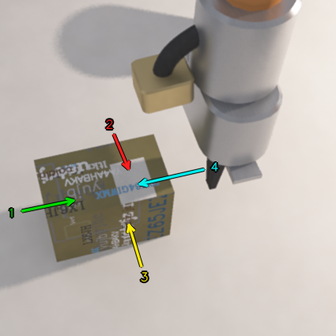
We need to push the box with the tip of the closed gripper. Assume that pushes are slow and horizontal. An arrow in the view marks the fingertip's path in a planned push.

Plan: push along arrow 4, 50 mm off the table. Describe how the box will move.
It slides along with almost no turn.
